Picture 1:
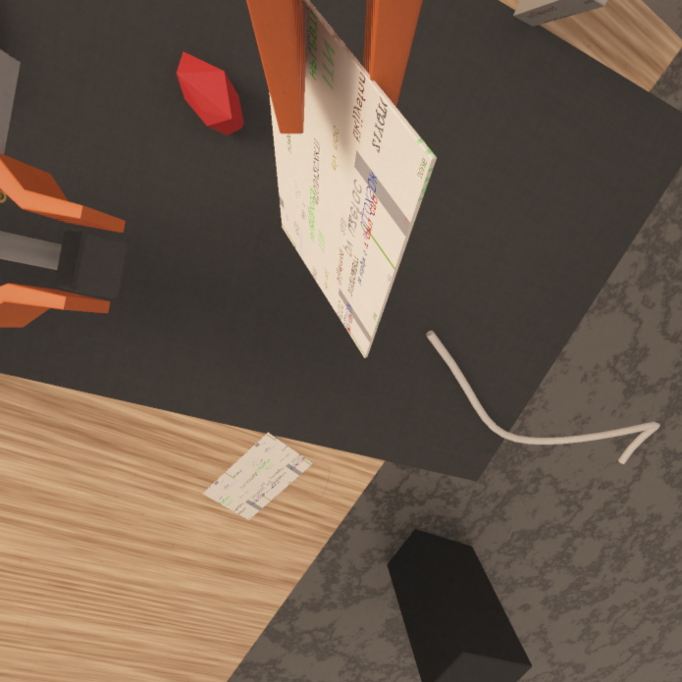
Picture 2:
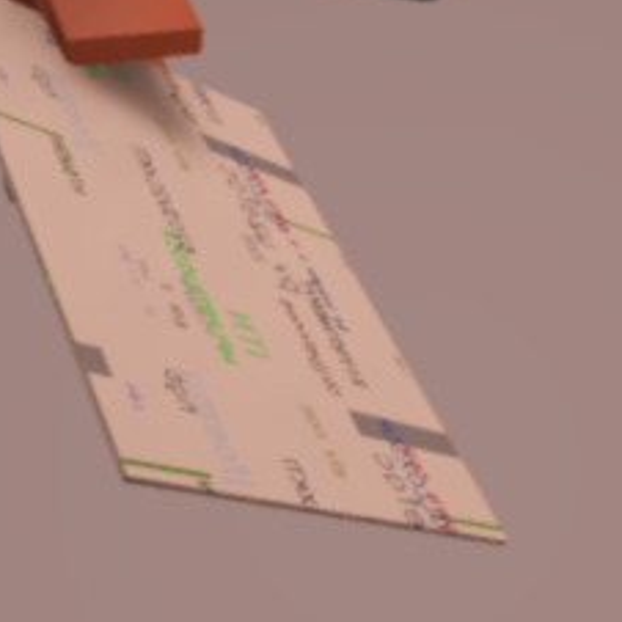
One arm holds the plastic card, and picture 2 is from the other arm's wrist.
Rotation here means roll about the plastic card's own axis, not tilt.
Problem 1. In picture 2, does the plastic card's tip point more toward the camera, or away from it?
Toward
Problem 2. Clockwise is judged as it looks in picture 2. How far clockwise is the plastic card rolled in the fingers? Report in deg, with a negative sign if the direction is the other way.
30
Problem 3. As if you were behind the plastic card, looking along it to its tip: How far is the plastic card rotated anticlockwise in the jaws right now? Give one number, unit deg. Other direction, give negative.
30
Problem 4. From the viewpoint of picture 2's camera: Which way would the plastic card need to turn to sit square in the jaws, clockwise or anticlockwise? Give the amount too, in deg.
30 degrees anticlockwise
